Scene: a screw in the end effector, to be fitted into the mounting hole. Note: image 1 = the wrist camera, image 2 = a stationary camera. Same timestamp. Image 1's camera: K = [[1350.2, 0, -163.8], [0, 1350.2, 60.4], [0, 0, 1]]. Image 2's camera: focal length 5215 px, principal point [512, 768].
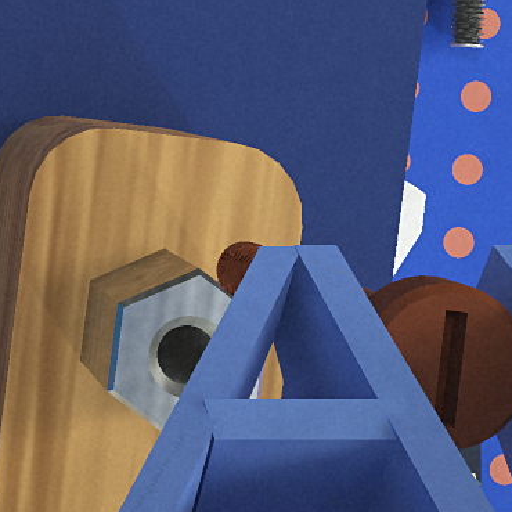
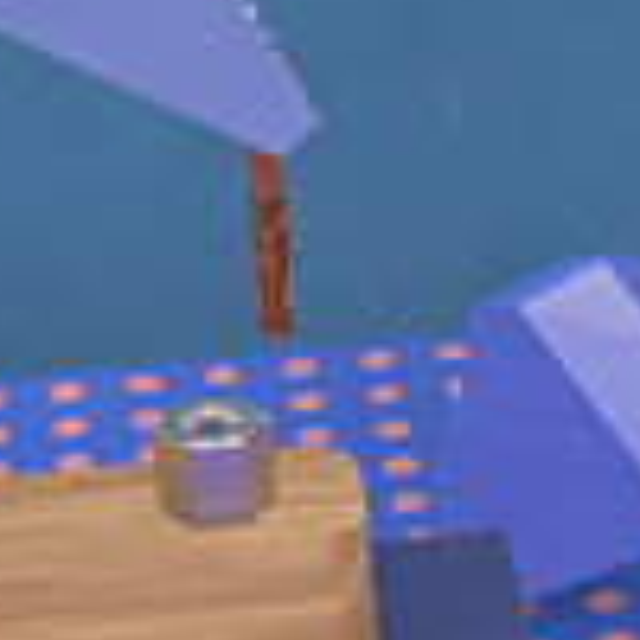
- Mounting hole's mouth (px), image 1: [189, 357]
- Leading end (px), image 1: [244, 269]
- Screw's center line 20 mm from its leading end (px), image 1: [358, 324]
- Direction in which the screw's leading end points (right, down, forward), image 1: [0.00, 0.01, 1.00]
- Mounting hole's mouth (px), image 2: [210, 419]
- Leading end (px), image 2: [277, 331]
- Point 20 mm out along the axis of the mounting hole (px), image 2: [195, 255]
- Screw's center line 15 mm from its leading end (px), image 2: [268, 205]
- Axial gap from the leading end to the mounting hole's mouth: 9.8 mm
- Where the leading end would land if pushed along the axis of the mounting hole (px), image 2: [284, 411]
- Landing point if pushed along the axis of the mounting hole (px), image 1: [202, 248]

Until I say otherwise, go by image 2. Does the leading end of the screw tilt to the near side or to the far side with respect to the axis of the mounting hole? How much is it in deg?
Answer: 1° to the near side

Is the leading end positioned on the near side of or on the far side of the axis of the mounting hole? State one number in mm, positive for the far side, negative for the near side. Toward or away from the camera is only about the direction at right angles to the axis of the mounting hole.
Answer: 0.3

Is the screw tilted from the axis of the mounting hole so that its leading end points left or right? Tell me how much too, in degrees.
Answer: 1° left

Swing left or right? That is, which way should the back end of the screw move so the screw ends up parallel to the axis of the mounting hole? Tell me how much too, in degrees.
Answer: 1° left

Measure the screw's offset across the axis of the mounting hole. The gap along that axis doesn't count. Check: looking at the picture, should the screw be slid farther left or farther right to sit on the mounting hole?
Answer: Farther left

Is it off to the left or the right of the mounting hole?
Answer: right
